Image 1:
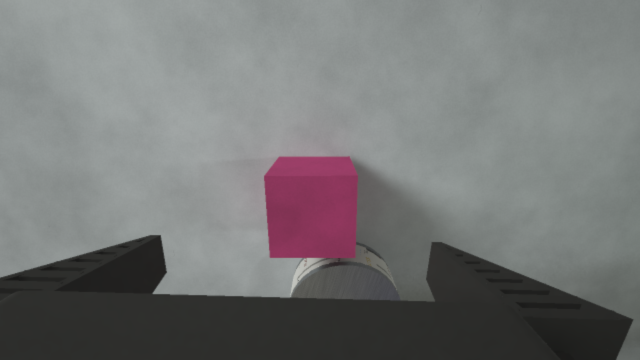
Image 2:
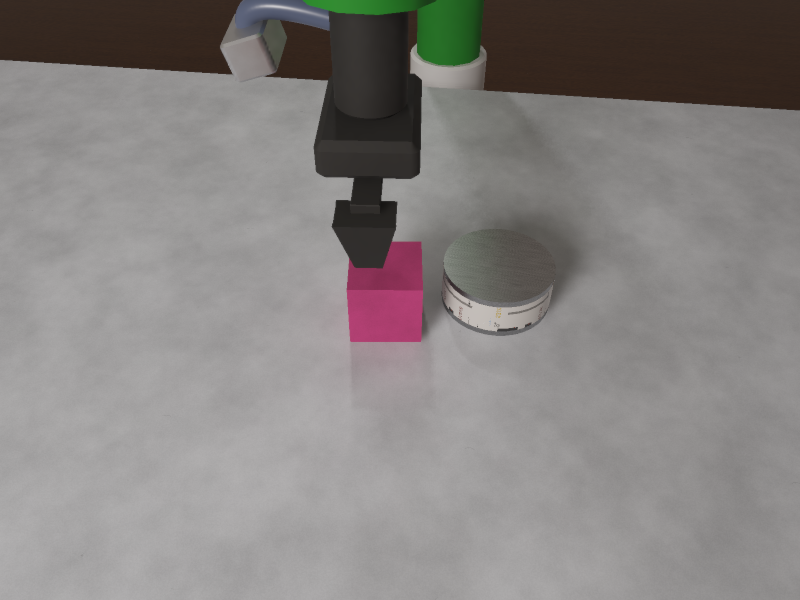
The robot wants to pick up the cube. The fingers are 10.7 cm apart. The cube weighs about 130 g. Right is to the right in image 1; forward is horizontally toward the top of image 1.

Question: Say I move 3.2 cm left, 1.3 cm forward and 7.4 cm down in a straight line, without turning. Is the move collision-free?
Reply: No
